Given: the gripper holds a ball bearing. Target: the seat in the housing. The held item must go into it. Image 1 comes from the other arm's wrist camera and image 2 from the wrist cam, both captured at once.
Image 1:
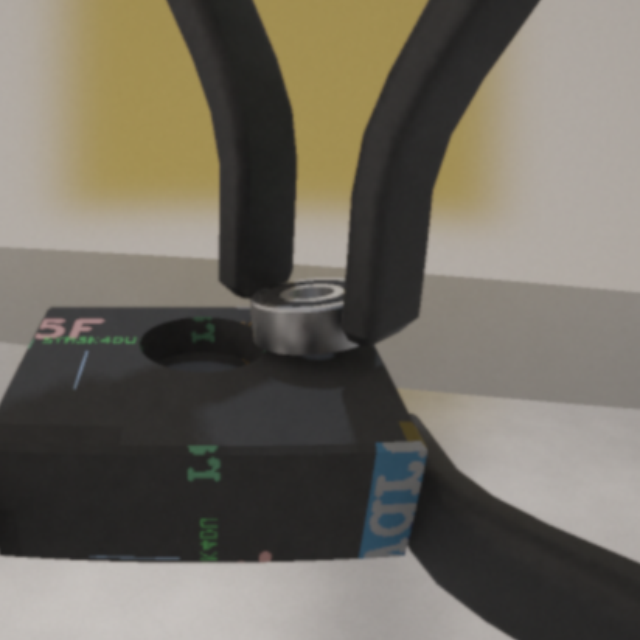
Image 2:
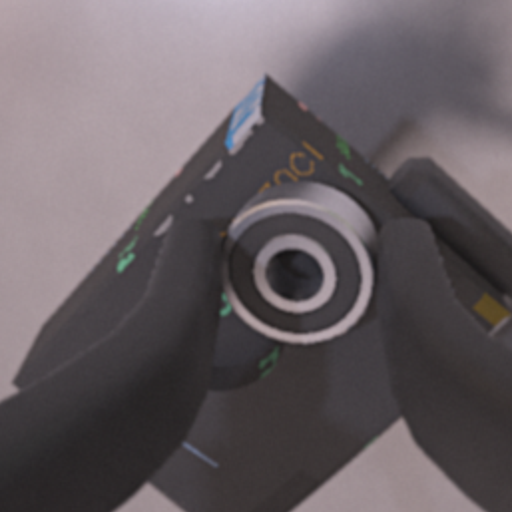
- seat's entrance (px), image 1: (203, 342)
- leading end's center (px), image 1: (314, 333)
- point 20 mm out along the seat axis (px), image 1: (203, 195)
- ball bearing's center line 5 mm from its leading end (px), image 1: (311, 297)
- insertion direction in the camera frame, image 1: [0.00, 0.92, 0.38]
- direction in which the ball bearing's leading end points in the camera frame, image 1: [0.12, 0.96, 0.25]
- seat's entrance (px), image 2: (212, 329)
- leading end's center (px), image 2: (304, 252)
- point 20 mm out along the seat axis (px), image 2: (193, 431)
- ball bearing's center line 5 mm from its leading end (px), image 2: (295, 272)
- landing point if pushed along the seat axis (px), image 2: (304, 246)
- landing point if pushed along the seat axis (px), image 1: (314, 344)
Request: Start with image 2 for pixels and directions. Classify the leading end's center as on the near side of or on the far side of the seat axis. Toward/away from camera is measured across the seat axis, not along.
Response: near side
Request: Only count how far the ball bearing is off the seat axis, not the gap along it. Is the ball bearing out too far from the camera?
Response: No
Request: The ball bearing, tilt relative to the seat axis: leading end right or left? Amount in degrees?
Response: 10° right
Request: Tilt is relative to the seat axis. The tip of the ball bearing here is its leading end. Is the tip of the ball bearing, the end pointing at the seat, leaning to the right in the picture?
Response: Yes
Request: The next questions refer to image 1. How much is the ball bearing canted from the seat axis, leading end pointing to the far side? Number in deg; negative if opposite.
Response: -7
